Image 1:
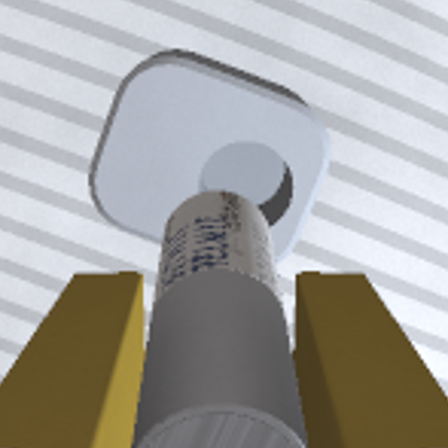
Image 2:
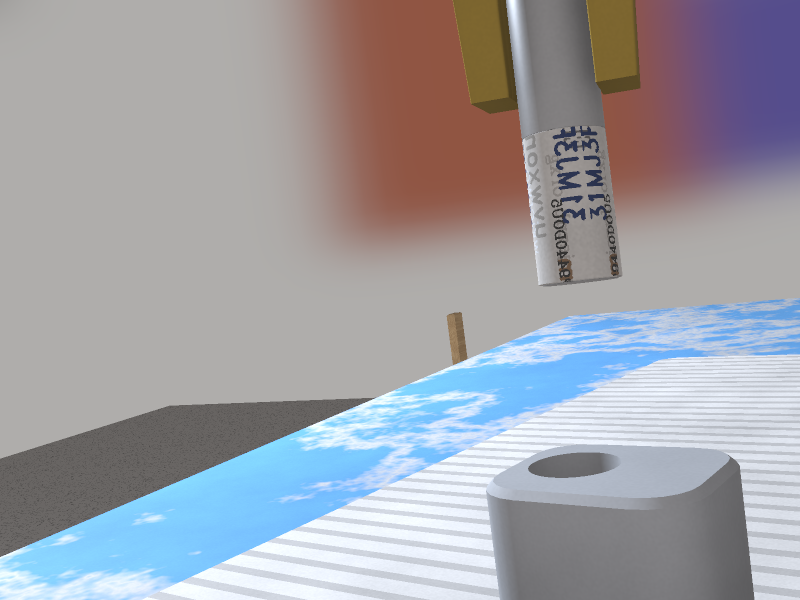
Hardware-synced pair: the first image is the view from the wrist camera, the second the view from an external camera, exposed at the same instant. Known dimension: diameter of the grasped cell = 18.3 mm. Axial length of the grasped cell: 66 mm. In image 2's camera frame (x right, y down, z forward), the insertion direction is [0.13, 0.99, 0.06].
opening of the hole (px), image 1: (245, 188)
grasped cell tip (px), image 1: (217, 240)
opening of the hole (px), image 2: (574, 464)
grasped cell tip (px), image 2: (580, 282)
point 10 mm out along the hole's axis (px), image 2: (569, 420)
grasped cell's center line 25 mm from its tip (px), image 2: (567, 170)
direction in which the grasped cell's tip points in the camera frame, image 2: [0.11, 0.99, -0.03]
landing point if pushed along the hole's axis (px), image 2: (602, 462)
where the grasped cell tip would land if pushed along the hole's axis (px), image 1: (217, 189)
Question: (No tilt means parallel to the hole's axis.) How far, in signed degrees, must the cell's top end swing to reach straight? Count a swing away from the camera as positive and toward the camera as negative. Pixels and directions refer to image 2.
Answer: -5°
